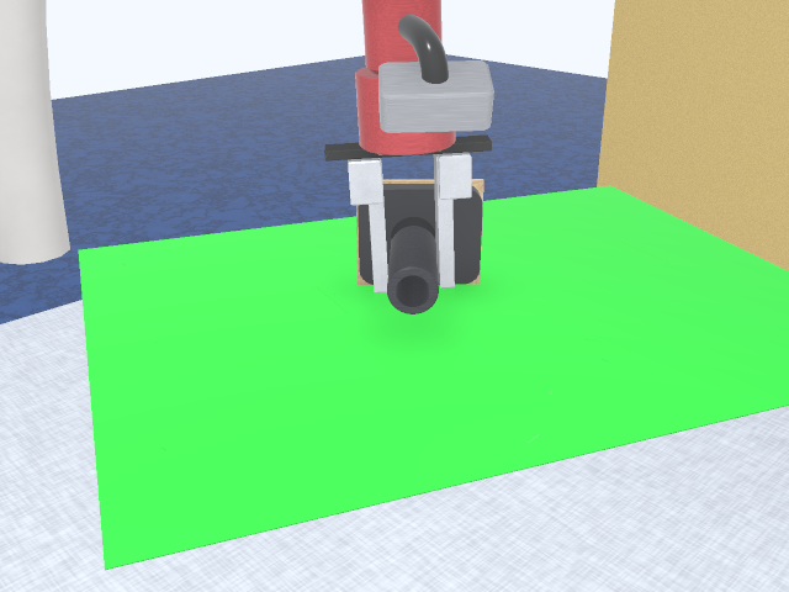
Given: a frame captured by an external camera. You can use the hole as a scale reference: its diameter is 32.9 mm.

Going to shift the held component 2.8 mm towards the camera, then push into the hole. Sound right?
No. Swing the held component's back end 3° right, pivoting on its tip. Then make that move, and guide it straight in.

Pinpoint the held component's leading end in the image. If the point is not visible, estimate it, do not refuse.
(413, 247)

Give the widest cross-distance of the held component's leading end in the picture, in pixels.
46

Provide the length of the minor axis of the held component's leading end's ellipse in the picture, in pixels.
43

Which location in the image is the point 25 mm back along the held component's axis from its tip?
(413, 260)

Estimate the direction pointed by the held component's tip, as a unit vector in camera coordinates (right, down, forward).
[0.02, -0.40, 0.92]

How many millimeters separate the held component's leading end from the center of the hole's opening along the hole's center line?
Hard to tell from this far: probably 0 to 39 mm. A closer look would help.

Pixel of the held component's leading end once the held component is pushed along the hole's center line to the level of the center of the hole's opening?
(413, 242)

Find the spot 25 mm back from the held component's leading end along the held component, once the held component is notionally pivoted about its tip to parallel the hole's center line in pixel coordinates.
(415, 260)
